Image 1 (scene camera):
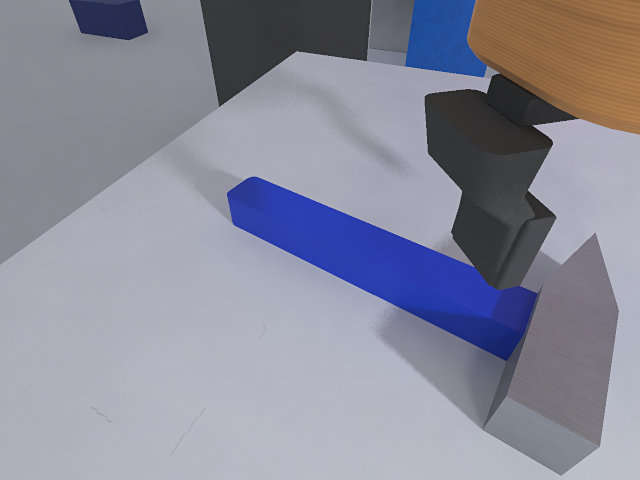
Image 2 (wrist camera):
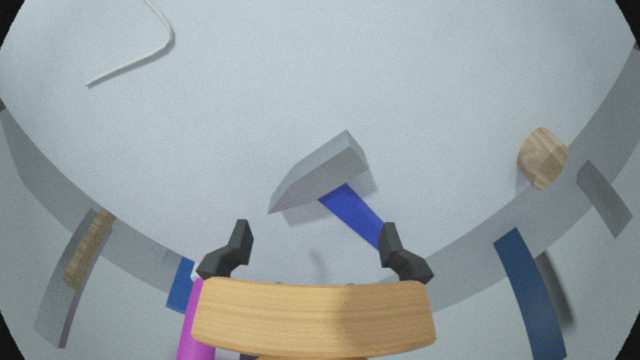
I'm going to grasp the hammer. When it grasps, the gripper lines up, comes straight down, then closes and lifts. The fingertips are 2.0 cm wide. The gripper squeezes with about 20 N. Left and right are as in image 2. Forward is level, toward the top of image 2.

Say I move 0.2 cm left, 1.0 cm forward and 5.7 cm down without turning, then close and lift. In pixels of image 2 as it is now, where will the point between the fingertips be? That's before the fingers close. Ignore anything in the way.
(314, 169)

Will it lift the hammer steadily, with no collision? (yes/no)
yes

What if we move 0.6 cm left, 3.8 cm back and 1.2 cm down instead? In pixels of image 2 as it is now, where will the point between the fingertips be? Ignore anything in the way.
(309, 247)

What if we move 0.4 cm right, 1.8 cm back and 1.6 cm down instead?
(321, 229)

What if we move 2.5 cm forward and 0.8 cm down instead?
(315, 197)

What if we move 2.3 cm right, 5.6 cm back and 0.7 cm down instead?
(342, 261)

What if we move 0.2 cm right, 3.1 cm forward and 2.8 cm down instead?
(318, 171)

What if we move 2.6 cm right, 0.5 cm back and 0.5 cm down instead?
(352, 230)

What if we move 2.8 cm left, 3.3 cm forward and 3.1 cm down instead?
(274, 166)

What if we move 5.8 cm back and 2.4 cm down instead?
(316, 246)
